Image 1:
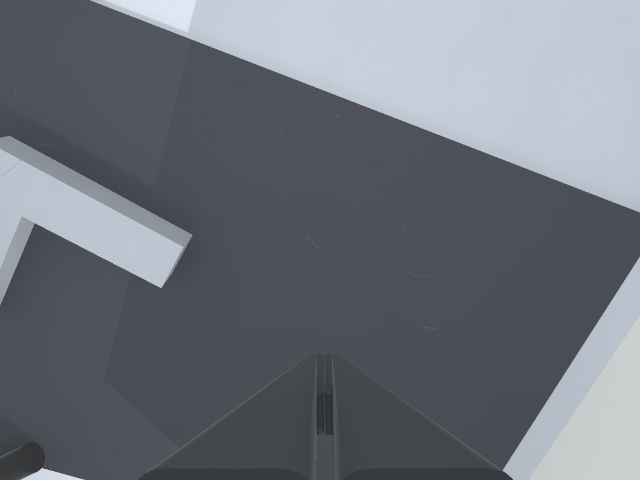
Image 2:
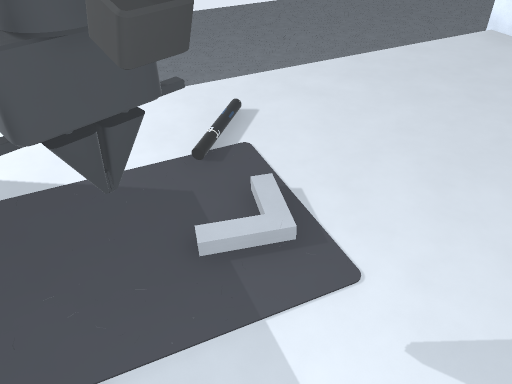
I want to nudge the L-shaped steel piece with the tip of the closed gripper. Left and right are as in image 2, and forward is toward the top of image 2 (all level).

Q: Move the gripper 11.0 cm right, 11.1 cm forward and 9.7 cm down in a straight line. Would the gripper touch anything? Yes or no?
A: Yes
